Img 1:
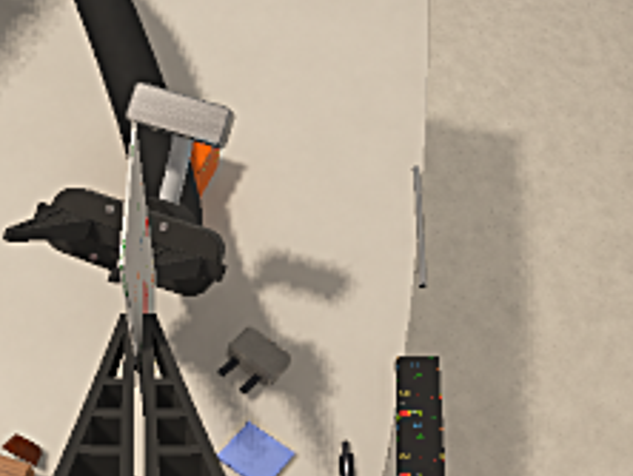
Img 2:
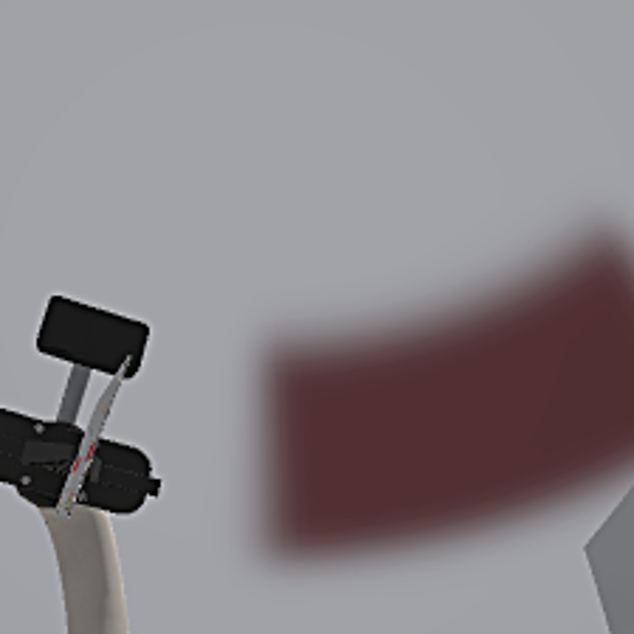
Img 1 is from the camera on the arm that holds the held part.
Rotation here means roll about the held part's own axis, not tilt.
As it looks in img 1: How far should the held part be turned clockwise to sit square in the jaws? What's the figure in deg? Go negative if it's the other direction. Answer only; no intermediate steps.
7
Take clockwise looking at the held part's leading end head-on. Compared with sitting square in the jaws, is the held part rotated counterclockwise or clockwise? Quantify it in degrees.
7° clockwise
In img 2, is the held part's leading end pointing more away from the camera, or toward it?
Toward
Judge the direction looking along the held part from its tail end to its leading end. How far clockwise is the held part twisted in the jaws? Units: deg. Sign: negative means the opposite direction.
-7
